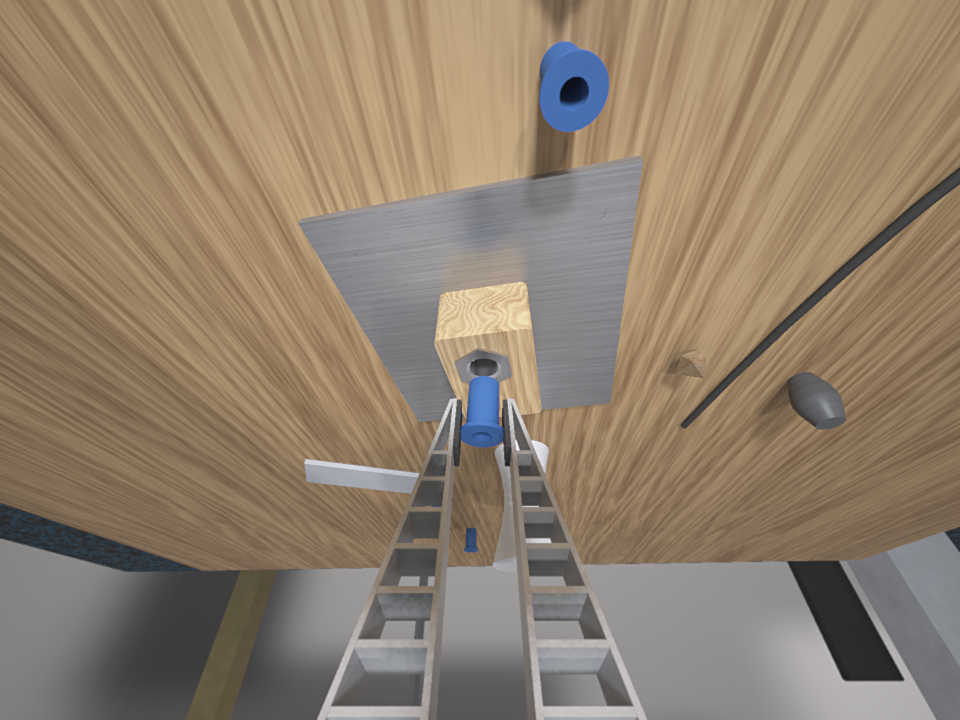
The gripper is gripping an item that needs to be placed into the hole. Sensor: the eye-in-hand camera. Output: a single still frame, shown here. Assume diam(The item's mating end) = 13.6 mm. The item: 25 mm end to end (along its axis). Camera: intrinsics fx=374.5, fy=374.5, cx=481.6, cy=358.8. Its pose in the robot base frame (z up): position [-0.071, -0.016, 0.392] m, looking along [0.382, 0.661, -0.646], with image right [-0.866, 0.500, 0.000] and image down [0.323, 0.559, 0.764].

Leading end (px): (484, 385)
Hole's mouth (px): (483, 369)
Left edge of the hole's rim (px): (469, 369)
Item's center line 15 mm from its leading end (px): (482, 414)
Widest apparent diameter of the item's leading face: 30 px
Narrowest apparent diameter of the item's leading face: 18 px
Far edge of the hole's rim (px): (483, 378)
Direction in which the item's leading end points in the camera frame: [0.04, -0.76, 0.64]
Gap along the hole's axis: 10.5 mm
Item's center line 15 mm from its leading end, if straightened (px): (484, 414)
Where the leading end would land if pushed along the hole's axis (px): (484, 366)
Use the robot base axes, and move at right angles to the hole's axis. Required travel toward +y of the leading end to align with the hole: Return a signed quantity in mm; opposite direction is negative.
+1.8
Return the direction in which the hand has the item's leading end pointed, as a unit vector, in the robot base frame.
[-0.04, 0.02, -1.00]
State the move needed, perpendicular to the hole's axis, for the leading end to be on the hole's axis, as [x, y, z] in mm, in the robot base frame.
[1.2, 1.8, 0.0]
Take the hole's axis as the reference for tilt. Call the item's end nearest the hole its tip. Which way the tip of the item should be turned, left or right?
It should be turned to the left.
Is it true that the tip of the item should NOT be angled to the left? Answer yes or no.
no
